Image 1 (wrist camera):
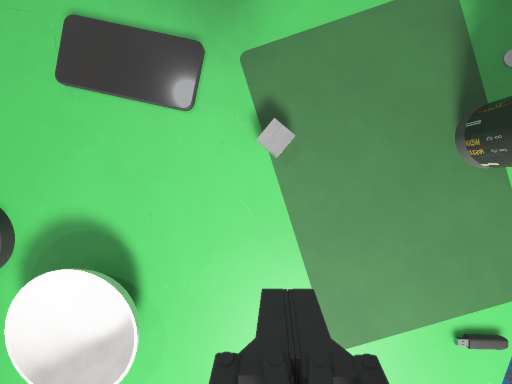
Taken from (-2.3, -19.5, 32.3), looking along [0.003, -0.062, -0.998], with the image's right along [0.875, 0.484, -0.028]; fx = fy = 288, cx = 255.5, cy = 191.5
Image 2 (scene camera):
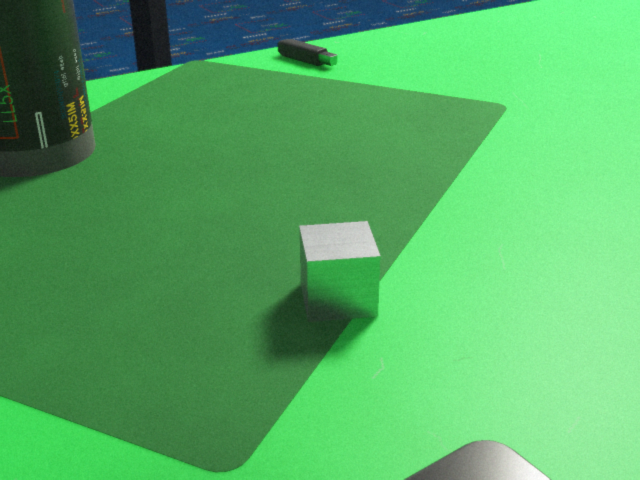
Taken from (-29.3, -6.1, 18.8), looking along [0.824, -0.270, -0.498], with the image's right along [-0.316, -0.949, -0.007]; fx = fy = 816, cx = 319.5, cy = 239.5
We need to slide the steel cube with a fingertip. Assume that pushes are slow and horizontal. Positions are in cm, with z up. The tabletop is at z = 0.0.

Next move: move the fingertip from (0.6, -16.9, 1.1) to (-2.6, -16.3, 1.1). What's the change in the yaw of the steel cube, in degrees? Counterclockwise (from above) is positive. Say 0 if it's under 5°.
-50
